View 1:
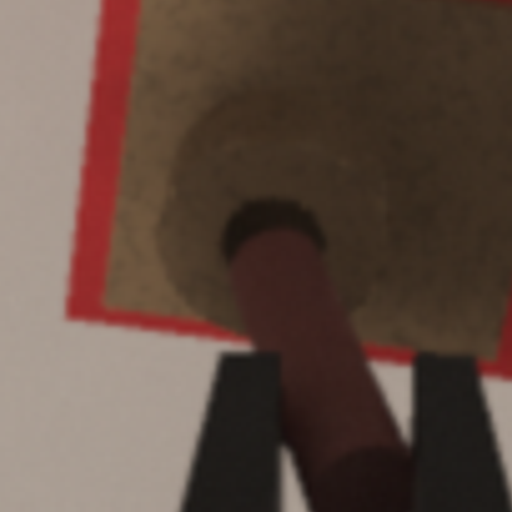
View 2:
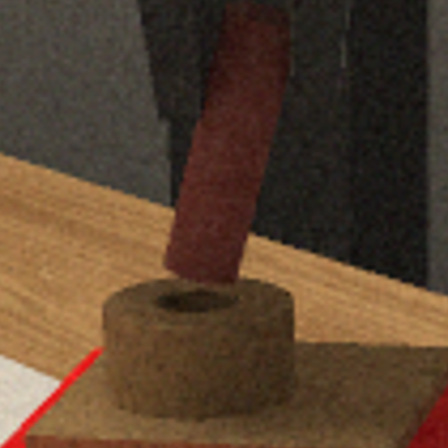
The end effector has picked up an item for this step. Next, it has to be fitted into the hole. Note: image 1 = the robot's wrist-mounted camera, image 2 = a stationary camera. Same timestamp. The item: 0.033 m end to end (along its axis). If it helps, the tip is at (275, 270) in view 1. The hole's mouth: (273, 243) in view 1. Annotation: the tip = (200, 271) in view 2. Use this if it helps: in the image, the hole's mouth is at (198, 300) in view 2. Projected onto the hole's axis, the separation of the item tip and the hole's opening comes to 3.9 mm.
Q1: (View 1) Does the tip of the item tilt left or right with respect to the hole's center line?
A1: left
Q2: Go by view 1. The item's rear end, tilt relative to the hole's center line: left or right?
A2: right
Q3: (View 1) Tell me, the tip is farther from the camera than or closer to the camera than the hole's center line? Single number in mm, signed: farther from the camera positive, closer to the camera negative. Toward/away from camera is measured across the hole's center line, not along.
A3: 1
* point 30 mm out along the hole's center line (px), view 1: (257, 436)
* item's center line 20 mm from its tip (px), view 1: (324, 393)
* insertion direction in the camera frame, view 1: [0.01, -0.30, 0.95]
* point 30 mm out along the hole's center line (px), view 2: (191, 62)
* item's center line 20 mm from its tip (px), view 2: (237, 118)
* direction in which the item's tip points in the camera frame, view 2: [-0.22, 0.86, 0.46]
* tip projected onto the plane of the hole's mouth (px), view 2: (200, 301)
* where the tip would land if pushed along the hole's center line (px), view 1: (276, 249)
